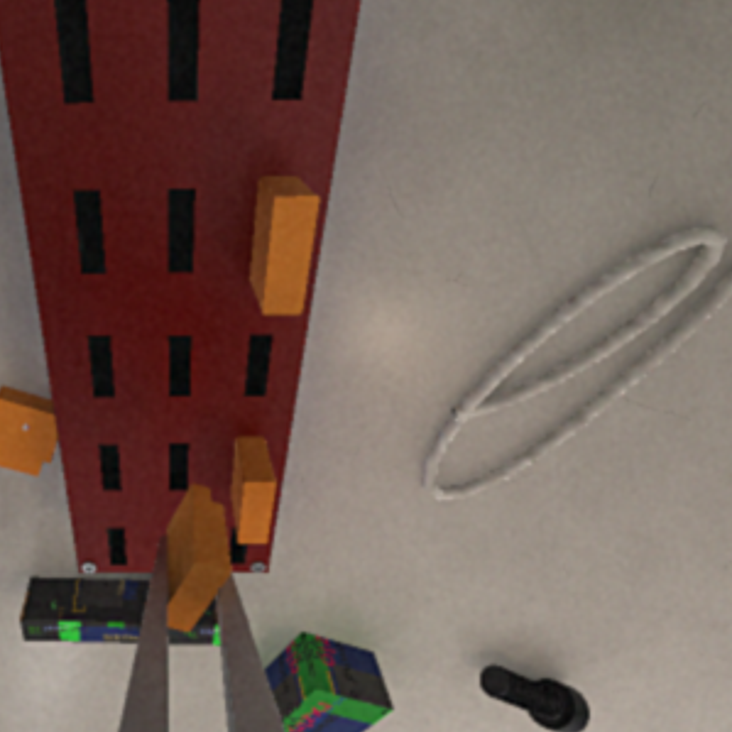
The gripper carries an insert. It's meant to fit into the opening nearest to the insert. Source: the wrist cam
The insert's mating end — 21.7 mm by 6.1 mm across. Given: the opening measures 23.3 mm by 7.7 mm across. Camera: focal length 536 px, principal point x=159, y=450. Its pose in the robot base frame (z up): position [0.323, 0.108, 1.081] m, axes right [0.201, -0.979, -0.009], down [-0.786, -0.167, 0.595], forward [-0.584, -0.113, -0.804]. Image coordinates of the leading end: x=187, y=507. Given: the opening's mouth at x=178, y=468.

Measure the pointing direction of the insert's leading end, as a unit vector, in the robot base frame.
[0.00, 0.00, -1.00]
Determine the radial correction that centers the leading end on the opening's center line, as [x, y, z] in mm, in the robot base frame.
[-7.3, 0.8, 0.0]
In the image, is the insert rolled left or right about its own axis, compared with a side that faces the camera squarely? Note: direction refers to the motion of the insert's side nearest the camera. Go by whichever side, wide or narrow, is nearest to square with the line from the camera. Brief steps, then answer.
Across its leading end, its midline runs from x=179, y=505 to x=195, y=509
Square to the camera, that would run from x=179, y=507 to x=196, y=507
So it's rolled about 26° right
Answer: Right
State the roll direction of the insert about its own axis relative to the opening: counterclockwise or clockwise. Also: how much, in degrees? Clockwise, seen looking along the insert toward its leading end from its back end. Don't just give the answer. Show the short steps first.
Across its leading end, its midline runs from x=179, y=505 to x=195, y=509
Matched to the opening, that would run from x=179, y=507 to x=196, y=507
So it's rolled about 22° clockwise
Answer: 22° clockwise
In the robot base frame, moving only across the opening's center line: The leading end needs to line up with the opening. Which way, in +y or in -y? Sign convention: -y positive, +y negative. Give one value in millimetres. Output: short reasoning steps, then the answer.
Move right ≈ -2.7 mm, along [0.26, -0.97, 0.00]
Move away from the camera ≈ 6.9 mm, along [-0.97, -0.26, 0.00]
y: -2.7 × -0.97 + 6.9 × -0.26 = 0.8 mm
Answer: -0.8
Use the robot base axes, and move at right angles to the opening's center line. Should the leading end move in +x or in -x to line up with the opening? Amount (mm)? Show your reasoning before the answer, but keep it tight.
Move right ≈ -2.7 mm, along [0.26, -0.97, 0.00]
Move away from the camera ≈ 6.9 mm, along [-0.97, -0.26, 0.00]
x: -2.7 × 0.26 + 6.9 × -0.97 = -7.4 mm
Answer: 7.4 mm -x
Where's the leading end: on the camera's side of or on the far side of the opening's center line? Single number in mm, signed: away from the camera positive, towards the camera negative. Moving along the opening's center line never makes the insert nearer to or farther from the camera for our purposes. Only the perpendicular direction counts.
-6.9
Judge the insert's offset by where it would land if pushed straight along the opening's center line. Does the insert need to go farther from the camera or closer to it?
Farther from the camera, by 6.9 mm.
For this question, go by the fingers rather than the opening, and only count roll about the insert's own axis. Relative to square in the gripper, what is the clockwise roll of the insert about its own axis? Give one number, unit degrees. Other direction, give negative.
+22
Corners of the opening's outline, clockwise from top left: x=168, y=443, x=189, y=443, x=188, y=491, x=168, y=491
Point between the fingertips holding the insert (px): x=189, y=540
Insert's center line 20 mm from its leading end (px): x=190, y=552
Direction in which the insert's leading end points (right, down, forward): [0.01, -0.60, 0.80]
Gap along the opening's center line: 29.9 mm
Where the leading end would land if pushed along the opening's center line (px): x=185, y=453
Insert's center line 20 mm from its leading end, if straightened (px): x=190, y=552
